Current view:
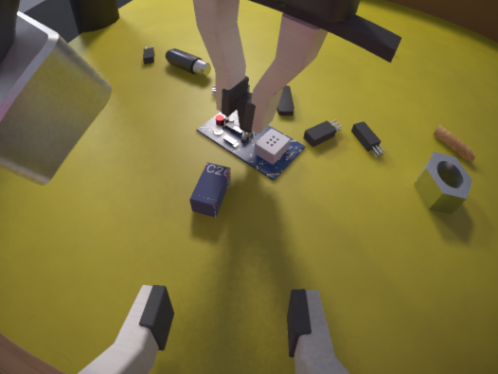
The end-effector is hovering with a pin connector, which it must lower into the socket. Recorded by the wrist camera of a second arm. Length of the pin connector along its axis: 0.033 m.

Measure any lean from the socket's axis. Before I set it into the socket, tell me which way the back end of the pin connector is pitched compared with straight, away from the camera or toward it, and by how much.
Away from the camera by 5°

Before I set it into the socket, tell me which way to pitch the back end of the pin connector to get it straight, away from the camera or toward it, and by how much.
Toward the camera by 5°

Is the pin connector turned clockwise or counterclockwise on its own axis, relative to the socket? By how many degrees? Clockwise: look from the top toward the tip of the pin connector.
counterclockwise, 4°

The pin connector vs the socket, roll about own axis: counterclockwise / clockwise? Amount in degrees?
counterclockwise, 4°

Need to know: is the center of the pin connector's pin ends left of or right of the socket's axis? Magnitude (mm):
left, 15.3 mm

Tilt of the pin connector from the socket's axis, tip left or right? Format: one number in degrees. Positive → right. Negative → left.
+8

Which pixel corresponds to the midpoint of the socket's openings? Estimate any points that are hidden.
(272, 141)

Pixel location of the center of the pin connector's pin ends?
(250, 137)

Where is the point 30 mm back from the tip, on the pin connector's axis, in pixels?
(246, 100)

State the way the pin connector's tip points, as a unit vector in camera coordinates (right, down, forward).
[0.16, 0.74, 0.65]

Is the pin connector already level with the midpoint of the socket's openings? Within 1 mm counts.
yes

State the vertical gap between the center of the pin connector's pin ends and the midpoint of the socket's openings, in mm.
0.6 mm

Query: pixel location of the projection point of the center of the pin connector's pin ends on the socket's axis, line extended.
(272, 140)
